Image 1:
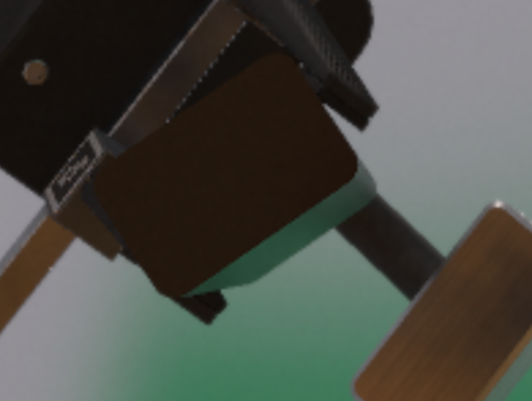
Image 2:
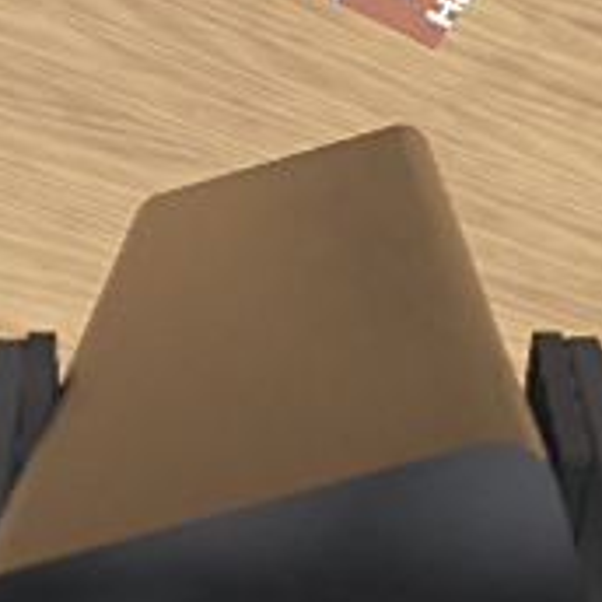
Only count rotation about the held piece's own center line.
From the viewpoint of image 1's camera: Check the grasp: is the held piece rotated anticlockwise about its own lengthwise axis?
no
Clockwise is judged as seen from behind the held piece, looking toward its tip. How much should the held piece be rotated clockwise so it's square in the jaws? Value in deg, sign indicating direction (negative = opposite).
17
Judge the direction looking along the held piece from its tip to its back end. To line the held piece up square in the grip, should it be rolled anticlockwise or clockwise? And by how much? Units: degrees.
anticlockwise, 17 degrees
